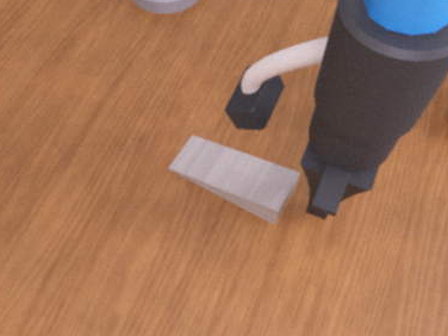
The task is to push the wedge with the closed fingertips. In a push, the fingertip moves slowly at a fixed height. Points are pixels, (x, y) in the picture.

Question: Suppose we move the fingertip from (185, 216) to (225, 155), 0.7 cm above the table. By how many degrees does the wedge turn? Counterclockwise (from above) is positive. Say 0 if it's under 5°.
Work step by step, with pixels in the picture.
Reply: In the picture, it goes mostly up.
The center of mass is at (246, 180).
The push's line passes left of the center of mass.
Pushing up, left of the center of mass, turns it clockwise.
Answer: -43
